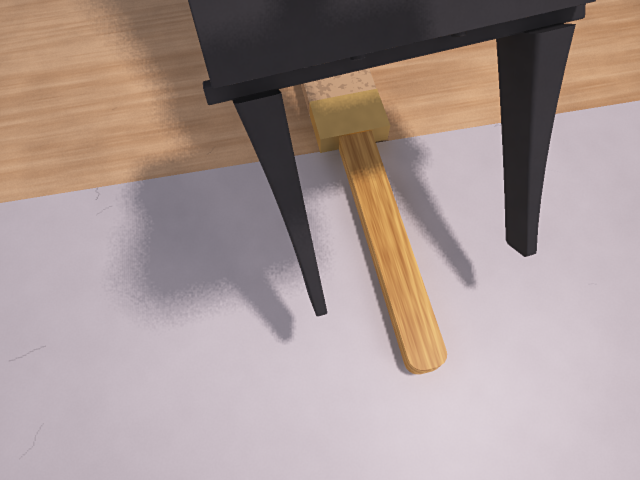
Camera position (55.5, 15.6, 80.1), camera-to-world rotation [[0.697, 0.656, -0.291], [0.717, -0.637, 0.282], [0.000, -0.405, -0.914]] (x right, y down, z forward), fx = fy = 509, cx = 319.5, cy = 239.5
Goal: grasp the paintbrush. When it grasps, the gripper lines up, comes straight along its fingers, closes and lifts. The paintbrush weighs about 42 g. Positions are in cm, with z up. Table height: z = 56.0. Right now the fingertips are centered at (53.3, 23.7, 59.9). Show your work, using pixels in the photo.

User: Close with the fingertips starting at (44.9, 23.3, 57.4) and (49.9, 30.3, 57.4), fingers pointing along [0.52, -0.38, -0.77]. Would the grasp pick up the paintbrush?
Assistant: Open fingertips: (284, 187) and (448, 166)
Their height above the table: 1.4 cm
Way in: clear.
The fingers overlap it by 0.4 cm from their tips.
Width at the pads: 1.8 cm
Once gripped, the pads press on it about 5° from head-on.
Weight: about 42 g
Center of mass: (359, 155)
The pads can hold that.
Answer: Yes.
